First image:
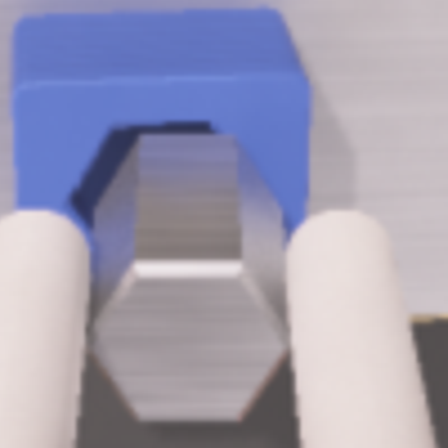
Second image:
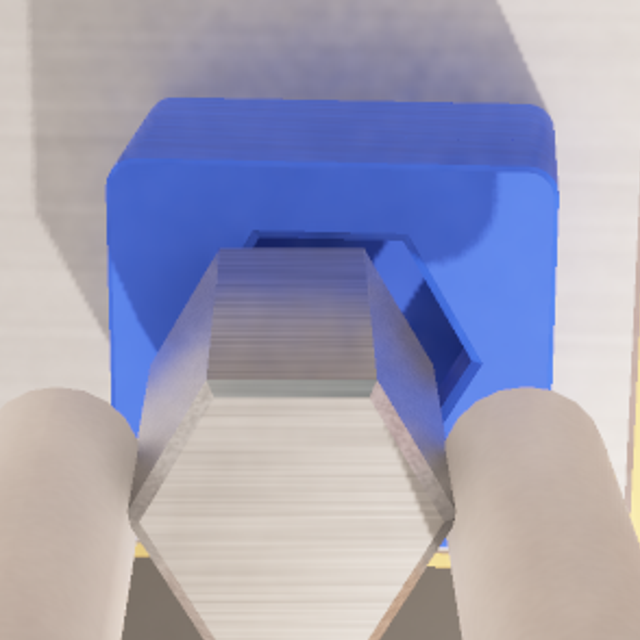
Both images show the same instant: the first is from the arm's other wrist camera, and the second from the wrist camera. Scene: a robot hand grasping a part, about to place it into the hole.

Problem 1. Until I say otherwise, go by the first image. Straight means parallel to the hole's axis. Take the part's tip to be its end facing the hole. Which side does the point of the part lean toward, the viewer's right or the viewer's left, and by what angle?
The viewer's right, 5.0°

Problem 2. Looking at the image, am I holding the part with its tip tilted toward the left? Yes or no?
No

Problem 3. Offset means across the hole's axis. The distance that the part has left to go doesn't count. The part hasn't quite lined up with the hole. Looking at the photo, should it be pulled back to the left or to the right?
It should be pulled back to the left.
